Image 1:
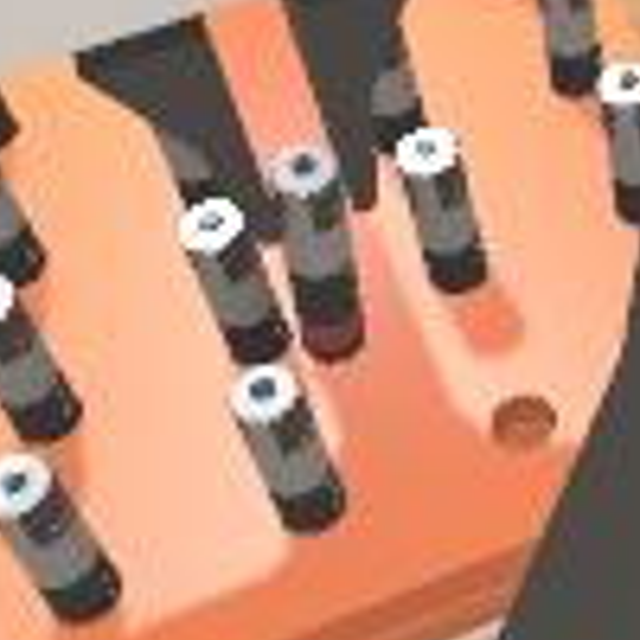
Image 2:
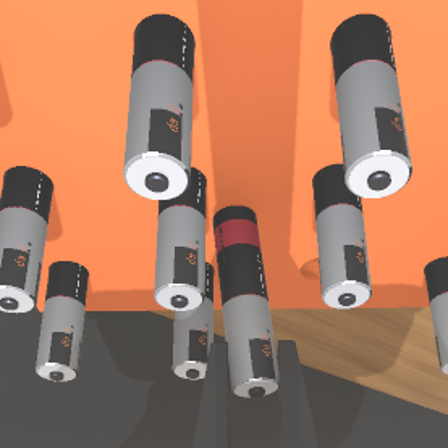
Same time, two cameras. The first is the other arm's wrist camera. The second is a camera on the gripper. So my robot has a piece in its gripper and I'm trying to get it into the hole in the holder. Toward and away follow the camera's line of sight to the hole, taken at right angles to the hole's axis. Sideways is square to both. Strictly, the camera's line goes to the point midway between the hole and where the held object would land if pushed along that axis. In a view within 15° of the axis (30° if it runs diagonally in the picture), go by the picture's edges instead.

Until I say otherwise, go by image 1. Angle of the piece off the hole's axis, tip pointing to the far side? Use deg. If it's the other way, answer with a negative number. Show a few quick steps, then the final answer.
If it were straight, the piece would be seen about 39° from end-on
It's seen about 36° from end-on
Its tail end leans 39 - 36 = 3° to the near side, so its tip points to the far side
Answer: 3
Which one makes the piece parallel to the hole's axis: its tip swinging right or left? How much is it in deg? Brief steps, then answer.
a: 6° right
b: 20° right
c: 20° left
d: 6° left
Tip at [334, 338]
30 mm back along its center line: [314, 227]
If it were straight, that would be at [292, 225]
The difference has a component of 20.3 px right
At about 6.75 px/mm, that's 20.3 / 6.75 = 3.0 mm
Its tail end leans asin(3.0 / 30) = 6° that way, so its tip points left
Answer: a
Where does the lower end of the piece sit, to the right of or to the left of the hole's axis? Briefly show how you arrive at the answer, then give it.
Tip at [334, 338], hole at [523, 422]
Gap along the axis ≈ 3.7 mm
Pushed straight in, it lands at [338, 351]
Its miss has a component of 155.3 px left
Scale that way ≈ 6.23 px/mm
Offset = 155.3 / 6.23 = 24.9 mm
Answer: Left
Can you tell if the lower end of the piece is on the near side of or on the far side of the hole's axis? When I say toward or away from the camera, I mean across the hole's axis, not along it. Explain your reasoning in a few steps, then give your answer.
Image 1: tip at [334, 338], hole at [523, 422]
Image 2: tip at [234, 217], hole at [319, 269]
Let g be the gap along the axis, d the offset away from image 1's camera, and s the offset to the right in image 1
s ≈ -24.9 mm
In image 1 it looks 21.6 mm out along the axis: 0.57 g + 0.82 d + 0.06 s = 21.6
In image 2 it looks -14.0 mm out along the axis: 0.82 g - 0.56 d + 0.12 s = -14.0
Solving: g = 3.9 mm, d = 25.4 mm
Answer: Far side
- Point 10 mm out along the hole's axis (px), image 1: [514, 387]
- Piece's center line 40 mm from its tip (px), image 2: [254, 372]
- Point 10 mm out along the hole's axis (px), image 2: [322, 299]
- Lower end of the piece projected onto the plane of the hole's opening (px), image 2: [234, 205]
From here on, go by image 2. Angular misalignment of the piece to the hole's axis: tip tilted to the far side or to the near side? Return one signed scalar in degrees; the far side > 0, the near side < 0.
-4
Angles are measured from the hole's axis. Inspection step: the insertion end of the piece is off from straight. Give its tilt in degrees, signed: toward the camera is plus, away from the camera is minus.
4°
